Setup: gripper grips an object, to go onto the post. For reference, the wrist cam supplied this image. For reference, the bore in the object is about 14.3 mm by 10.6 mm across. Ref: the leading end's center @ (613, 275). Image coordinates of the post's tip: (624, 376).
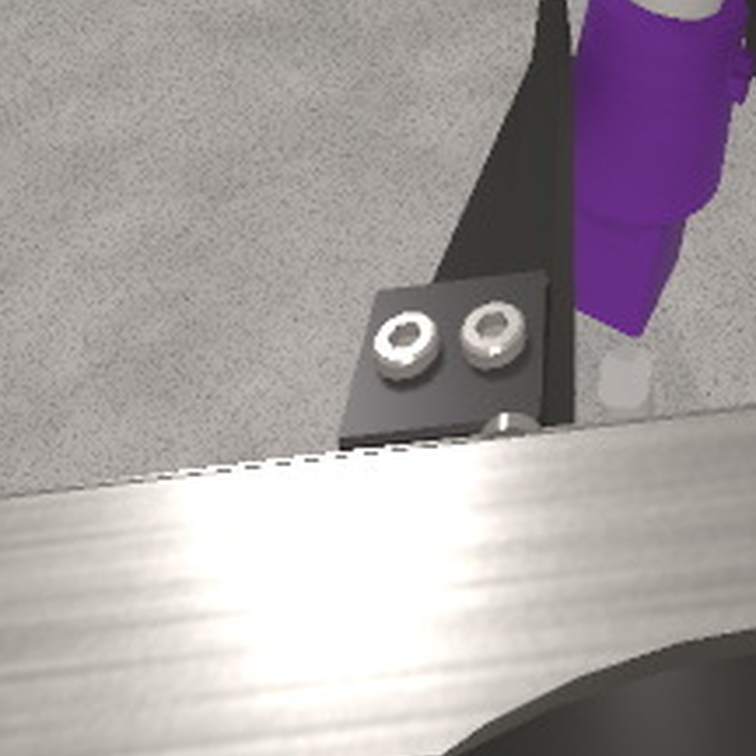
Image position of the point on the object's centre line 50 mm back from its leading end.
(663, 28)
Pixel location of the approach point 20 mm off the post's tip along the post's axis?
(613, 285)
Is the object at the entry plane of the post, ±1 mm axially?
no
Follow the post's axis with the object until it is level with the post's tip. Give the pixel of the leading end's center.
(627, 383)
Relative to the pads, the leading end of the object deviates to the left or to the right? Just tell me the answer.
left
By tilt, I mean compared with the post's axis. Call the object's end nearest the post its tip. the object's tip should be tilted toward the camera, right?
yes
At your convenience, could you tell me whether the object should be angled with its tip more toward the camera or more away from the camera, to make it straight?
Toward
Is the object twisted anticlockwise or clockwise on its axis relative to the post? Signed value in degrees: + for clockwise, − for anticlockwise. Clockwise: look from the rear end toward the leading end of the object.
17.8
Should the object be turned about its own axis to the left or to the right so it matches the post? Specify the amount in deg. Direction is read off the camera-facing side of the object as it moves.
right, 17.8 deg
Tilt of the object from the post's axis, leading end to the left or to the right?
left
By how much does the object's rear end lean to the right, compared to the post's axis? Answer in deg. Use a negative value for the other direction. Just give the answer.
15.9
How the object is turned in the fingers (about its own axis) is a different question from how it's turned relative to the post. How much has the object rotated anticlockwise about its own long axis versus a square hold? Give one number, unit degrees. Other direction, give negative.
-24.8
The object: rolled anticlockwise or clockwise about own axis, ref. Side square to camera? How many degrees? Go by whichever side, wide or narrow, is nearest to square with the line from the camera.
clockwise, 13.6 deg
